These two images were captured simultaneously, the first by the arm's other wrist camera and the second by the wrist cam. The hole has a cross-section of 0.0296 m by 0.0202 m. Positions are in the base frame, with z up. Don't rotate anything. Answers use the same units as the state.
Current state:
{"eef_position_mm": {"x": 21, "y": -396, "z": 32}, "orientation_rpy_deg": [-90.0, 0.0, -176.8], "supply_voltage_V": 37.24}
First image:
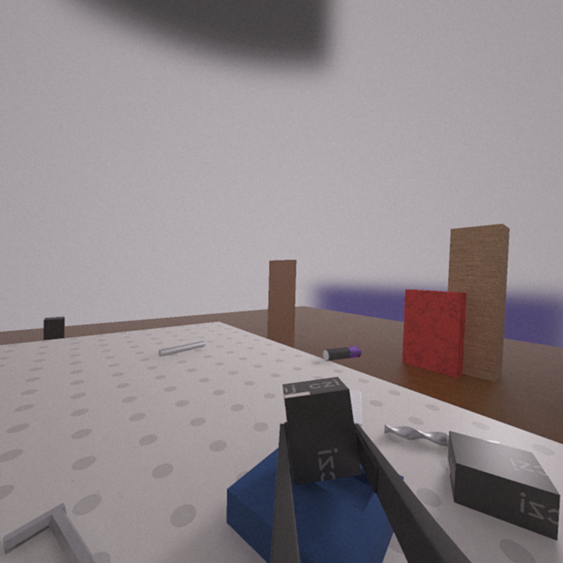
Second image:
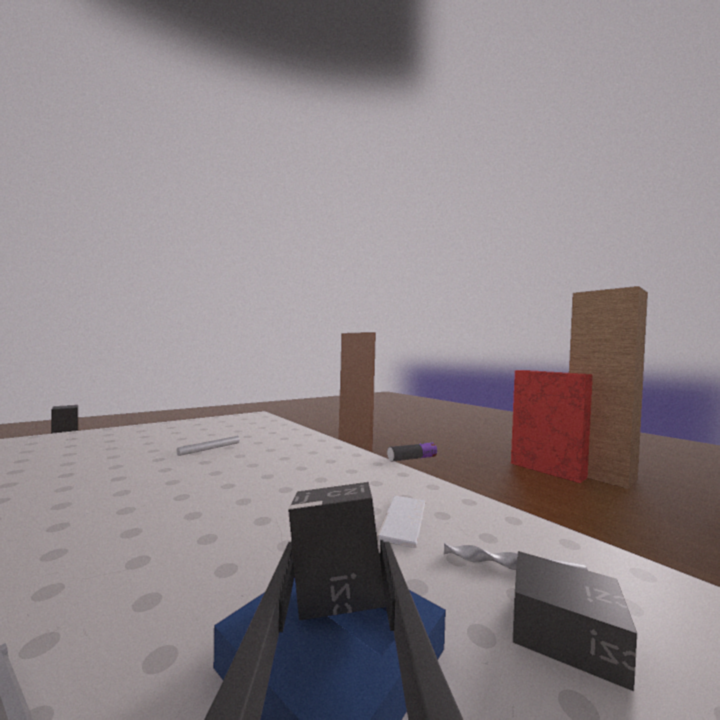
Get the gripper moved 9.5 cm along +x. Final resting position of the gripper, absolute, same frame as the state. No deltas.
{"x": 116, "y": -396, "z": 32}
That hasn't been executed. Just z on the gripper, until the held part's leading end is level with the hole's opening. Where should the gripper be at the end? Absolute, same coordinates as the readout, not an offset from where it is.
{"x": 21, "y": -396, "z": 28}
